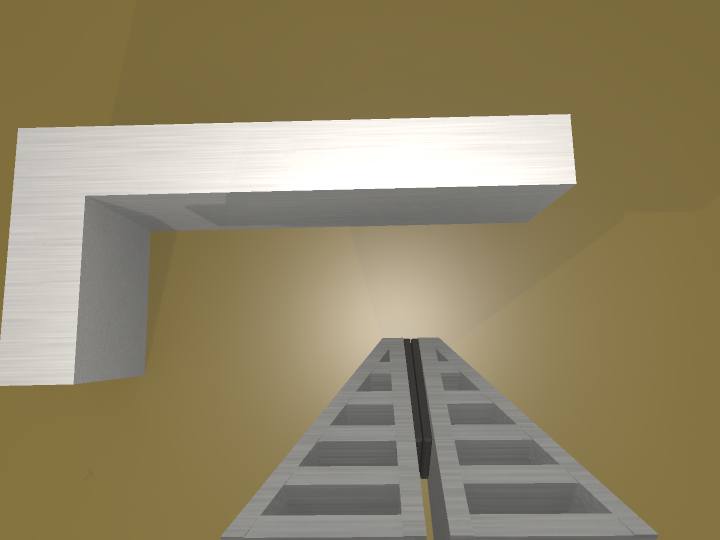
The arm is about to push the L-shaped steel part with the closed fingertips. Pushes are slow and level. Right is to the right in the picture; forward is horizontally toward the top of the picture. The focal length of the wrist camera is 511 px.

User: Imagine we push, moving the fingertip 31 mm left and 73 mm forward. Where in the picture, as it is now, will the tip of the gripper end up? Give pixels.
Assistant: (281, 60)

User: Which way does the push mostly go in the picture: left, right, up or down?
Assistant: up

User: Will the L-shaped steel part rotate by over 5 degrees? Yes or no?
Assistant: Yes

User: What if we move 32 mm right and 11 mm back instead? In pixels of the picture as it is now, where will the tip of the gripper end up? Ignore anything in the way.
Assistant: (551, 406)

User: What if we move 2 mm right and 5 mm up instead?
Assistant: (418, 357)
